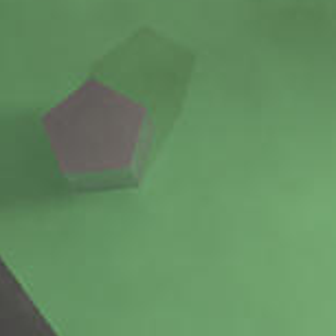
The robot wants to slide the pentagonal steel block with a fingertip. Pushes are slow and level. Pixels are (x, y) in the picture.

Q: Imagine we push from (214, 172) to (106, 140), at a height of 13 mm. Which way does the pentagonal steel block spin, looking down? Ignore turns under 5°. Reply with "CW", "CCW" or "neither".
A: neither
